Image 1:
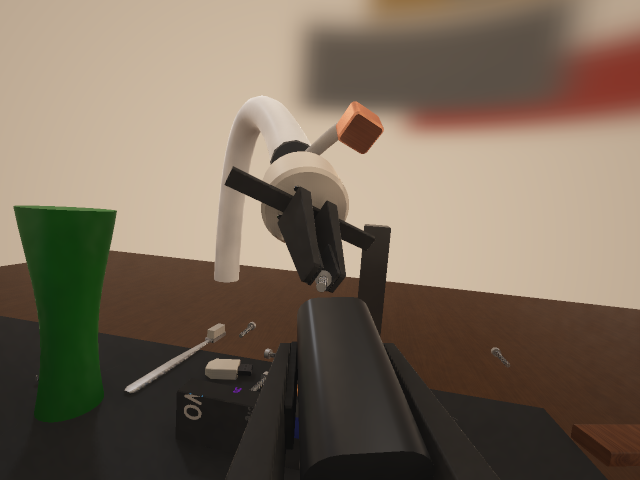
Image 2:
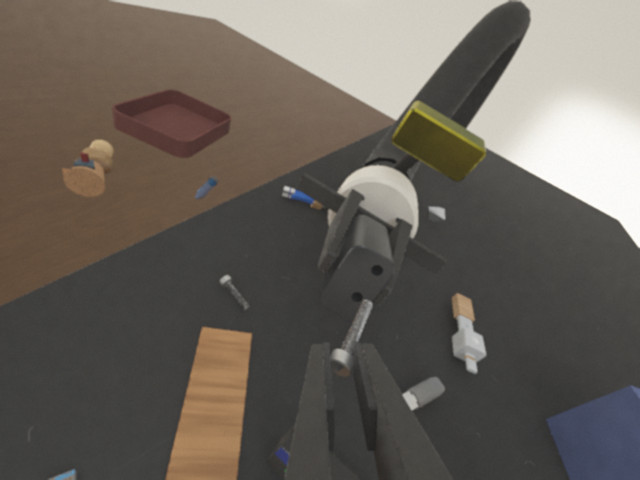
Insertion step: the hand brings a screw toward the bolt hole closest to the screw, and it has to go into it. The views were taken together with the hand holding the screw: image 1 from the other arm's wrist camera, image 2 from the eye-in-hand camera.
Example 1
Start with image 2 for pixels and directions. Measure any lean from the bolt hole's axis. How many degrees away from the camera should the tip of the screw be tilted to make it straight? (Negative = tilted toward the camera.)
13°
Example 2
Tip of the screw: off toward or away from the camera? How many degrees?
Toward, 13°
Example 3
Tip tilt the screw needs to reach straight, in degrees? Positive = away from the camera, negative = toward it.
+13°
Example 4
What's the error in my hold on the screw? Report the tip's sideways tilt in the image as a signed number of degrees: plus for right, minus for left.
19°
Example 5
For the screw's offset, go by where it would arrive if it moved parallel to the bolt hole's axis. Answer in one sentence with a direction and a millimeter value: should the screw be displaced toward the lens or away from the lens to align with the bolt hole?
It should be displaced 2.0 mm toward the lens.
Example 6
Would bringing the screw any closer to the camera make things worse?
No
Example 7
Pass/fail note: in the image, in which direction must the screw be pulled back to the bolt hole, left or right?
Right
